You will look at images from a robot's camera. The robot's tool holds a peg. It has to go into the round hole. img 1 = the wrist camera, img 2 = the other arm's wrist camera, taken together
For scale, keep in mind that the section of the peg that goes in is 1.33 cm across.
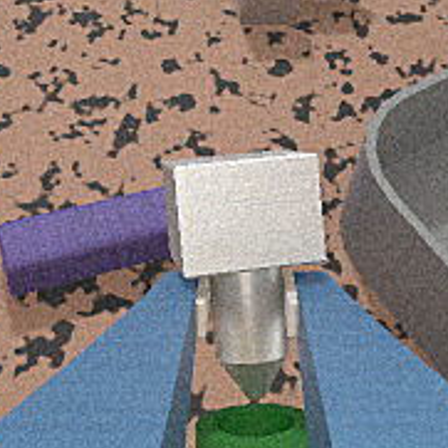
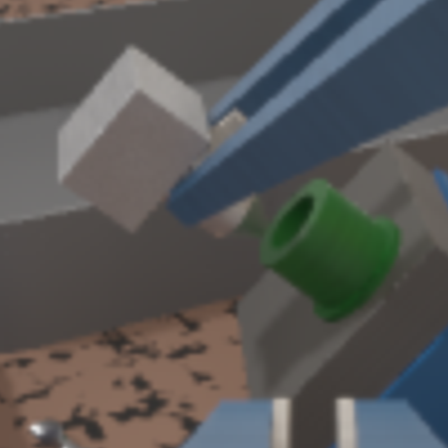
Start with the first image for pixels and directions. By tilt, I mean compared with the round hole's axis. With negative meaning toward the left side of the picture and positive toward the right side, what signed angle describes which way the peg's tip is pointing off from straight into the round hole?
+3°
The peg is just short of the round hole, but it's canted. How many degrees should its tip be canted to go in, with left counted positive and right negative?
+3°
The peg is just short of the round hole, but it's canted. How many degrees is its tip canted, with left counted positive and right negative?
-3°
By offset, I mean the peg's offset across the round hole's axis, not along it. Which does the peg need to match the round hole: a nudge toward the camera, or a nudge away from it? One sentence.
It needs a nudge toward the camera.
